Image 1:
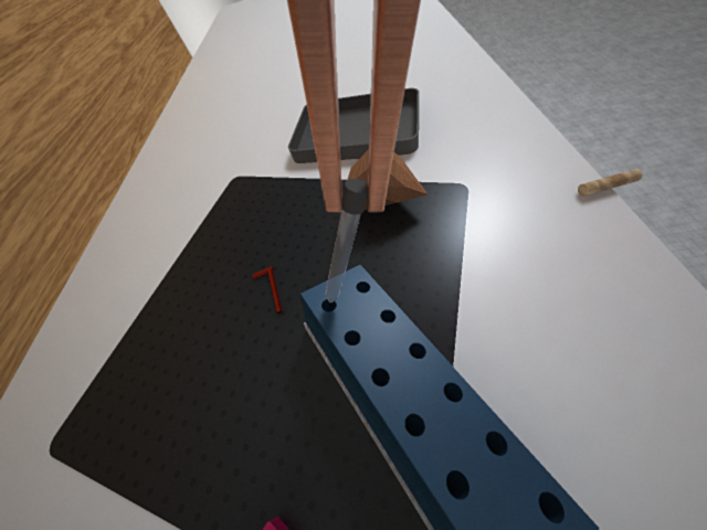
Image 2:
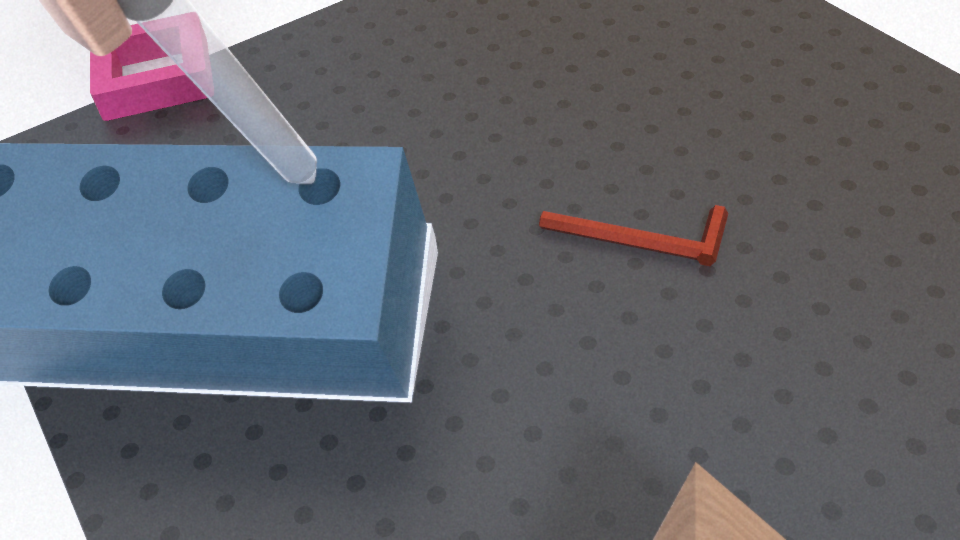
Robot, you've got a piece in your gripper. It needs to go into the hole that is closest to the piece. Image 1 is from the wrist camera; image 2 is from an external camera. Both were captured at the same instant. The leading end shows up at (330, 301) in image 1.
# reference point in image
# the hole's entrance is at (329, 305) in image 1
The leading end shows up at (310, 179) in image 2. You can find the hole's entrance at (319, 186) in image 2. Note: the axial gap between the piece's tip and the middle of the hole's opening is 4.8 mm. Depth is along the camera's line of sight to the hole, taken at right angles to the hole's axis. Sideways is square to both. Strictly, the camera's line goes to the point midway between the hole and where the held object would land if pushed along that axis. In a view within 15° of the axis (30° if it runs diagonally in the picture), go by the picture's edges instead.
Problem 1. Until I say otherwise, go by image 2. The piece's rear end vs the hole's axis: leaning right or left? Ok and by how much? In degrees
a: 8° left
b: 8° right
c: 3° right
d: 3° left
a

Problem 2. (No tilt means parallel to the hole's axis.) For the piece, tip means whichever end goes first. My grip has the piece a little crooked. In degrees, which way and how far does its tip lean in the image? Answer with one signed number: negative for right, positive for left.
-8°

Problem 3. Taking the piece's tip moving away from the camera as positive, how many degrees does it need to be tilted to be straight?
-5°

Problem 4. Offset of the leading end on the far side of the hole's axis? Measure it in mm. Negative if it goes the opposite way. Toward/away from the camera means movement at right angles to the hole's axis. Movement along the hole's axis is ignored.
0
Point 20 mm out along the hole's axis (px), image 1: (327, 286)
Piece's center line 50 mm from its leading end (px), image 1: (343, 245)
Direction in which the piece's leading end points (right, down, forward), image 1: [-0.19, 0.66, 0.72]
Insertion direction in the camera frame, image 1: [-0.04, 0.66, 0.75]
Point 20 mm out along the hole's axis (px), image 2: (296, 138)
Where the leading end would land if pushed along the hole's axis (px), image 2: (315, 189)
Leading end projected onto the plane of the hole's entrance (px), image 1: (330, 305)
